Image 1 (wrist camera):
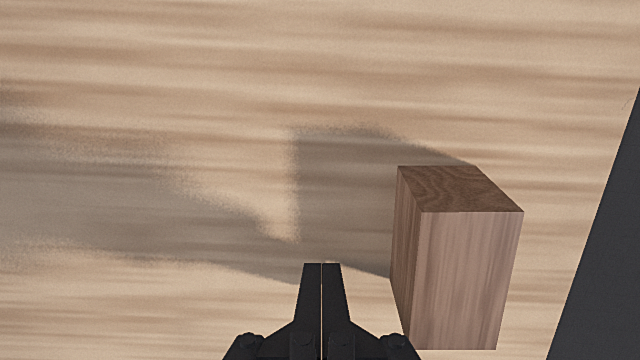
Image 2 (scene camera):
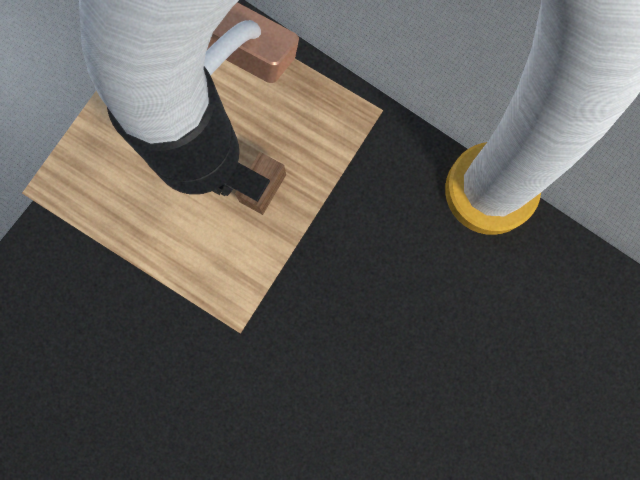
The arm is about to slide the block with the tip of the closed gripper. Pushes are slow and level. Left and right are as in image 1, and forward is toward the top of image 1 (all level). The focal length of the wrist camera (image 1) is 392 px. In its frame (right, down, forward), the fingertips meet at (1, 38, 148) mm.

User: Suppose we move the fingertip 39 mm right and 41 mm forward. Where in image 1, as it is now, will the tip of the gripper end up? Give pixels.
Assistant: (438, 178)

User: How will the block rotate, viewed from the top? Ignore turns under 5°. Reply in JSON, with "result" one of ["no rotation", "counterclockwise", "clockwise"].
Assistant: {"result": "clockwise"}
